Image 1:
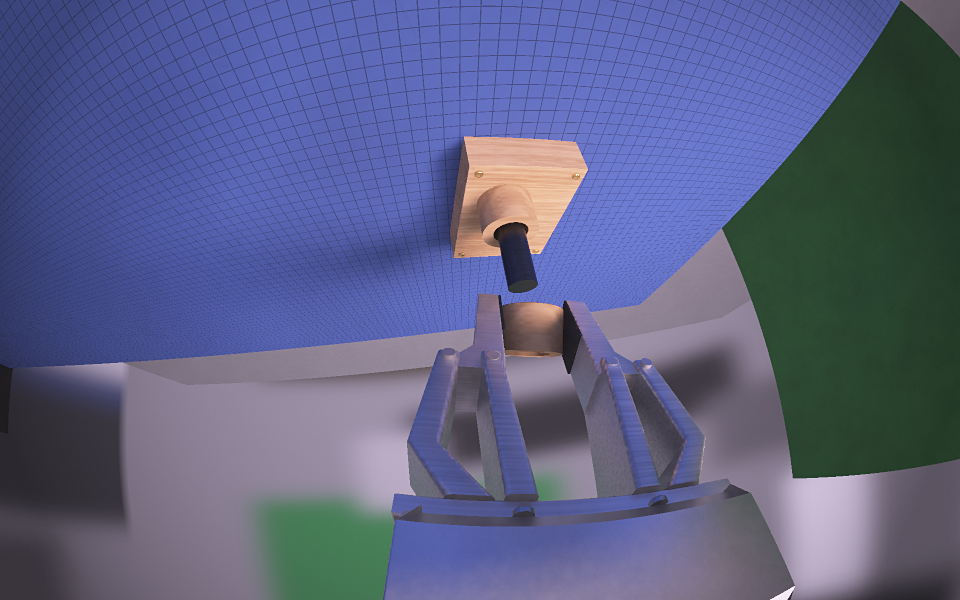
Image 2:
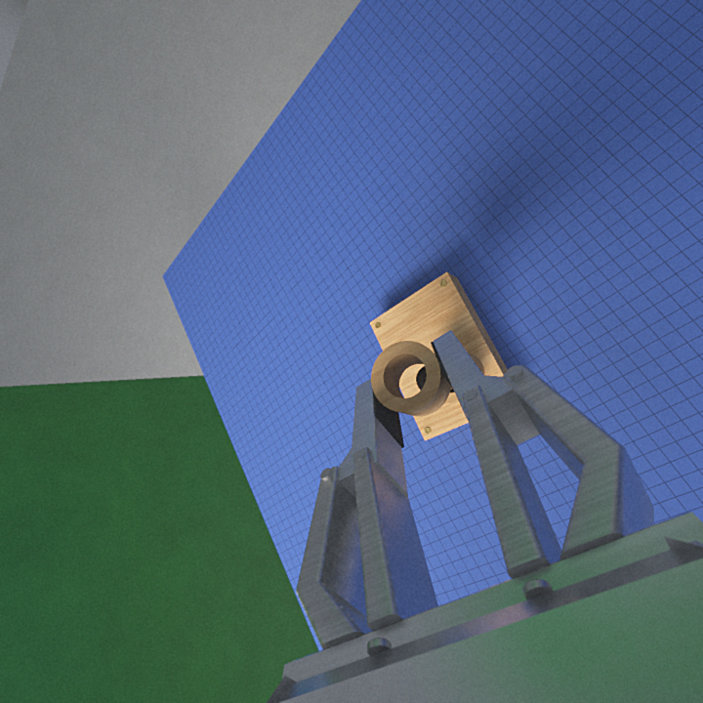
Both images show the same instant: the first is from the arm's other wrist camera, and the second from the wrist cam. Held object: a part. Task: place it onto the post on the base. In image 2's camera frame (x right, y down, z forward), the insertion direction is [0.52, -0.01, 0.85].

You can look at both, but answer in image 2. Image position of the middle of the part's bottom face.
x=418, y=383

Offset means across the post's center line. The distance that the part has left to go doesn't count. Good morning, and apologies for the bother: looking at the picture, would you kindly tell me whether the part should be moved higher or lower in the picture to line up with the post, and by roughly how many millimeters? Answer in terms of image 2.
Higher, by 1.0 mm

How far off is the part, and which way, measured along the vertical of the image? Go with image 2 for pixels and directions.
1.0 mm toward the bottom

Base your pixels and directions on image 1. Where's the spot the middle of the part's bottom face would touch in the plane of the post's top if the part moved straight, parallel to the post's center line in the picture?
x=526, y=286

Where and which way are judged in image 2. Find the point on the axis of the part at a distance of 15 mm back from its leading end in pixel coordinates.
x=408, y=378

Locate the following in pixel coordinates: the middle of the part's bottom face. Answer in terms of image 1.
x=531, y=309

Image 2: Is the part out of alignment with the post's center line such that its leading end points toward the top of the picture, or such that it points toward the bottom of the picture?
down

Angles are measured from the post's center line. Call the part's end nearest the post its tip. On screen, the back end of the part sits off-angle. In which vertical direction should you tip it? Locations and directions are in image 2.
Down

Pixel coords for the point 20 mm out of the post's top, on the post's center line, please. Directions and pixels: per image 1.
x=531, y=324

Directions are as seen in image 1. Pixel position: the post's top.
x=523, y=286

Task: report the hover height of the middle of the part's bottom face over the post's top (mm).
12.7

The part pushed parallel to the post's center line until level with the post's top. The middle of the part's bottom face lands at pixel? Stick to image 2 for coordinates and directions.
x=428, y=382

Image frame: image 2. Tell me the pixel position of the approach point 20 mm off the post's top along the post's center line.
x=414, y=382

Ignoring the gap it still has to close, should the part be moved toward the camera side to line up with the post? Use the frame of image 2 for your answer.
Yes

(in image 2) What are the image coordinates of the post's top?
x=429, y=379

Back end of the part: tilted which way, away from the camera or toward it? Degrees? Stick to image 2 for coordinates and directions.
Toward the camera, 7.8°

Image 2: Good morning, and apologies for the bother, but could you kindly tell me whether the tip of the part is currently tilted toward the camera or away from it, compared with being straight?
Away

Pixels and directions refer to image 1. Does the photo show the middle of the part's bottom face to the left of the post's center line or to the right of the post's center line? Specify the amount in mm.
1.6 mm right

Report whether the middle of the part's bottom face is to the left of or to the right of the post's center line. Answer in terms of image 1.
right
